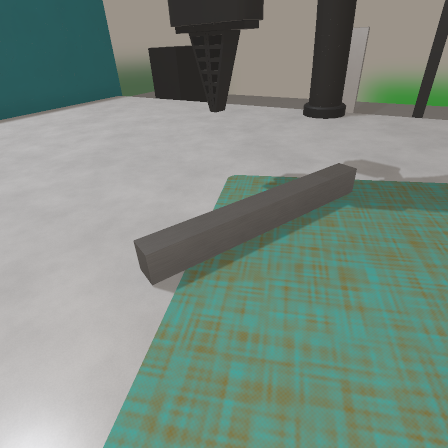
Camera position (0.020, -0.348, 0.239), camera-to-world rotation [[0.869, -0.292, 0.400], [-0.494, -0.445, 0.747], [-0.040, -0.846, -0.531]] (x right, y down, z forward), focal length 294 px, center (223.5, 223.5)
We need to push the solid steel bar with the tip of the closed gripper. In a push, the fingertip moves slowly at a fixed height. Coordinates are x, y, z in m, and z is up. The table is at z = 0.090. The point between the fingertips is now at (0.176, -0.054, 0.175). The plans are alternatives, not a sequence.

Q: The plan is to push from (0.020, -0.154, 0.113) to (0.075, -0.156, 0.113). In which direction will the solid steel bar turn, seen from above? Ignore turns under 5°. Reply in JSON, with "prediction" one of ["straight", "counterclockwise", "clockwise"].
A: {"prediction": "straight"}

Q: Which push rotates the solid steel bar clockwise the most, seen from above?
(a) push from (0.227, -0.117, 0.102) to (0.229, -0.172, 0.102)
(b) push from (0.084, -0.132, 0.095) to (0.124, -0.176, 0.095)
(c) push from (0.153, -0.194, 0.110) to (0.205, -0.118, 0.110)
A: (a)

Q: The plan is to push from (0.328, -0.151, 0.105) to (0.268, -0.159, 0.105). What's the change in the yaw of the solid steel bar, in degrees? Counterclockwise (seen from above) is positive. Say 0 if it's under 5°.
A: 0

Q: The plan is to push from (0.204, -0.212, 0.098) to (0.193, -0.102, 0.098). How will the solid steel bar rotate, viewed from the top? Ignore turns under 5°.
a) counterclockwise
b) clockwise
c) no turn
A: a

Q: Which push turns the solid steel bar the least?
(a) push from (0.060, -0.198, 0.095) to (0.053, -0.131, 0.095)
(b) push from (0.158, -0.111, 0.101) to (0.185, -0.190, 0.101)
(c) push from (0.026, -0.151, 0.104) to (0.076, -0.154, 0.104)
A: (c)

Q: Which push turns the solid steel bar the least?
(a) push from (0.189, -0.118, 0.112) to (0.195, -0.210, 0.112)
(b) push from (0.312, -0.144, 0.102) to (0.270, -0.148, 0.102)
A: (b)
